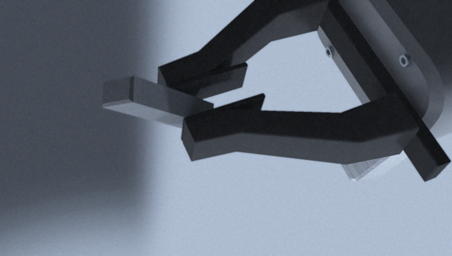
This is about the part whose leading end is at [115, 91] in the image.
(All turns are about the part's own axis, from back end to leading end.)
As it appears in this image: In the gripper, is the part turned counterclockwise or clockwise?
clockwise
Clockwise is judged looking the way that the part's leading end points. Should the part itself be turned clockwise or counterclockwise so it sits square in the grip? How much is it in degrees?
30° clockwise
